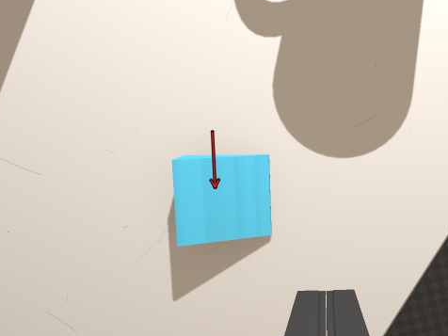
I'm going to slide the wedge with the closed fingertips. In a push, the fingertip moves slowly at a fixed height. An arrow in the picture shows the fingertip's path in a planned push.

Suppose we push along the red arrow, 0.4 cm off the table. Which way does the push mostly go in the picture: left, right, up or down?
down

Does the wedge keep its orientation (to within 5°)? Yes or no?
Yes
